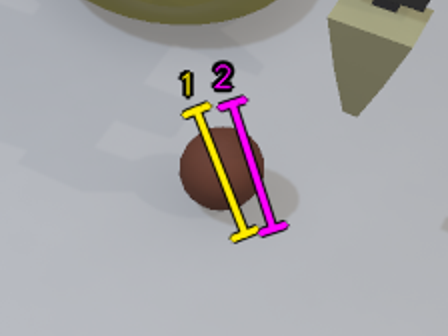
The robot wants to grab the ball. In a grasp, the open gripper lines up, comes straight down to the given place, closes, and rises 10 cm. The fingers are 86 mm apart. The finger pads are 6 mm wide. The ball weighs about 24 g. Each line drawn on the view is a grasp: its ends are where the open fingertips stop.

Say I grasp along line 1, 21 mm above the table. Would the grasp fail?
No
